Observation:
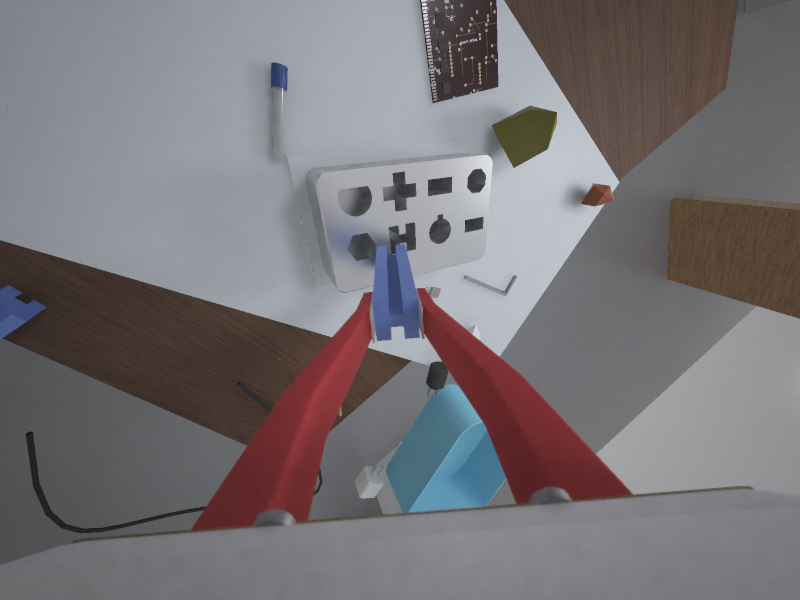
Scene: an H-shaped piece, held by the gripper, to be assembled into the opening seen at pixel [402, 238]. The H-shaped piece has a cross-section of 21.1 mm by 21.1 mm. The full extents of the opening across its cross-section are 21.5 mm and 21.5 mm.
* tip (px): (391, 258)
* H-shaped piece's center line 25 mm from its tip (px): (392, 270)
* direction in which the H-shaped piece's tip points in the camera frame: [-0.04, -0.45, 0.89]
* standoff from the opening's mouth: 9 mm
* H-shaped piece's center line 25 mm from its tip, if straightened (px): (406, 269)
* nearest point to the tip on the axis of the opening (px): (407, 241)
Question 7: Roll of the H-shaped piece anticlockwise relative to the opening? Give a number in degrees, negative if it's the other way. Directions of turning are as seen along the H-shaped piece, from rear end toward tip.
-1
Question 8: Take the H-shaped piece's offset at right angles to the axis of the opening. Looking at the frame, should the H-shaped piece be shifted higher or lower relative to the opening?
Higher
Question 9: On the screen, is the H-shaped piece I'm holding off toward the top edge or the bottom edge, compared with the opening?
bottom
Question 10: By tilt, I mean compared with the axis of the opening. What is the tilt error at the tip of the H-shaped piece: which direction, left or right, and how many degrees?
Right, 21°
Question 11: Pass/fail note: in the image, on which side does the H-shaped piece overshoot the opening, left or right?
Left
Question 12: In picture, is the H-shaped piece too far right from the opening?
No
